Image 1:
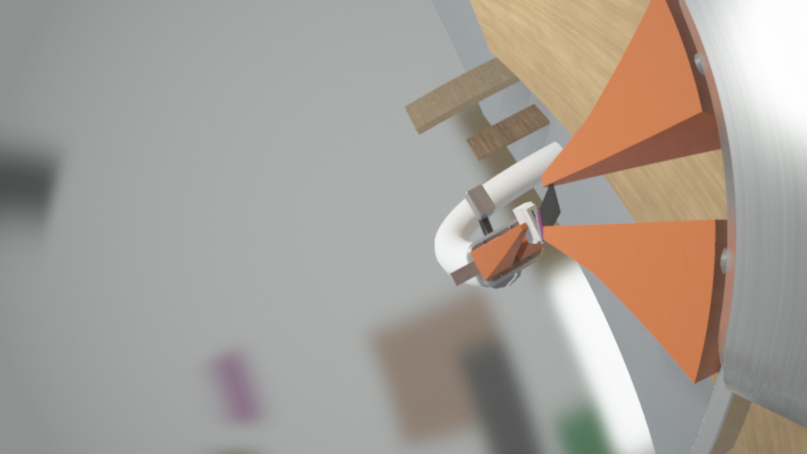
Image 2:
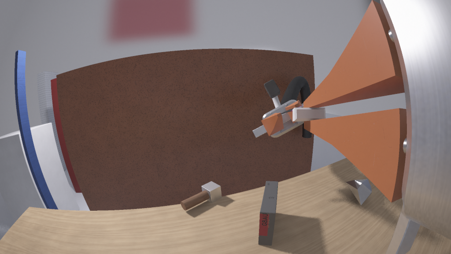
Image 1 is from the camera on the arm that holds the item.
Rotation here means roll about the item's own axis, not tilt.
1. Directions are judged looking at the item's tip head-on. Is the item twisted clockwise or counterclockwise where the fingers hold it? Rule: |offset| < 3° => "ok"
clockwise
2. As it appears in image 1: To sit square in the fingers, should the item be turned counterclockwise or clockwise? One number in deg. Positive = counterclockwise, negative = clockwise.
-6
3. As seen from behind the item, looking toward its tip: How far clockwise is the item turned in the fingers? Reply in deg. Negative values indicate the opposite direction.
-6
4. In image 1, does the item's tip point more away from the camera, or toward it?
away
